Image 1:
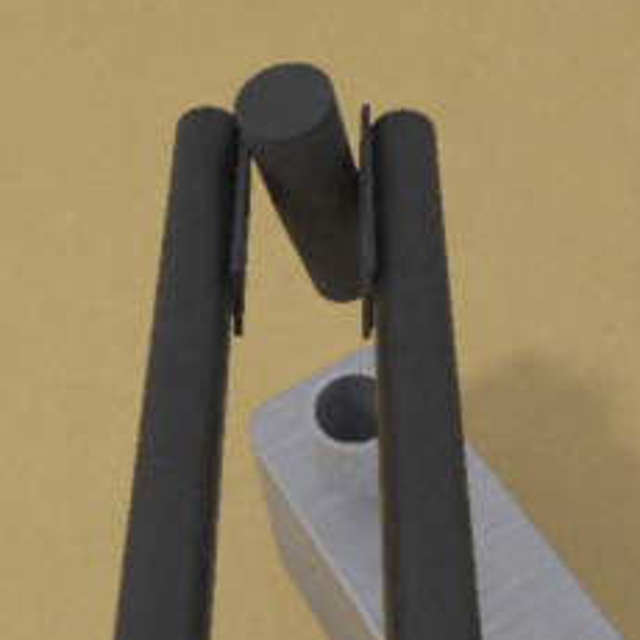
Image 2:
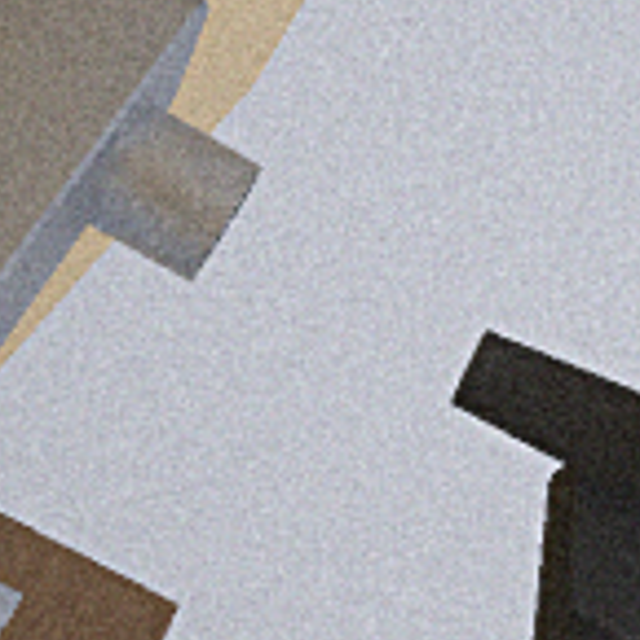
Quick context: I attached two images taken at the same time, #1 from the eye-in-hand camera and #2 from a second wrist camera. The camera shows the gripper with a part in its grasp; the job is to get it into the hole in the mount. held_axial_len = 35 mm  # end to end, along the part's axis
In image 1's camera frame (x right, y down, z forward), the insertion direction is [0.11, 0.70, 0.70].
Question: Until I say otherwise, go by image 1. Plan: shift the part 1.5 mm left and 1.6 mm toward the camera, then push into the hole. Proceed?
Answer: No. Swing the part's tail end 7° right, pivoting on its leading end. Then make that move, and push it straight in.
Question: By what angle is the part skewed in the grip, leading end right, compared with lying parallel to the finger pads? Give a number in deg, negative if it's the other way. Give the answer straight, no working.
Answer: 14
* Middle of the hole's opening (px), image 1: x=354, y=408
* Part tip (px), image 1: x=346, y=273
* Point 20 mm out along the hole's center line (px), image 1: x=342, y=330
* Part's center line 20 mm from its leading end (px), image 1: x=312, y=181
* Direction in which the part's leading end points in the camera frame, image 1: [0.23, 0.67, 0.71]
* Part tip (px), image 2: x=468, y=366
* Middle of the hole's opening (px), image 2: x=227, y=224
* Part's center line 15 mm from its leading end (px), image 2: x=588, y=422
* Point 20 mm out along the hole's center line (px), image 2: x=390, y=319
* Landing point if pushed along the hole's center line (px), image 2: x=226, y=226
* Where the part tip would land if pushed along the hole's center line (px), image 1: x=362, y=397
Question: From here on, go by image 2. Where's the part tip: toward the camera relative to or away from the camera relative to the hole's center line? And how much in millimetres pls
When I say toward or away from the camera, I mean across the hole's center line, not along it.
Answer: 2.2 mm away
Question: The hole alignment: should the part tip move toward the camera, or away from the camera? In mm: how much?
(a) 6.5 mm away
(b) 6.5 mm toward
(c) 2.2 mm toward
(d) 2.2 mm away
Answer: c
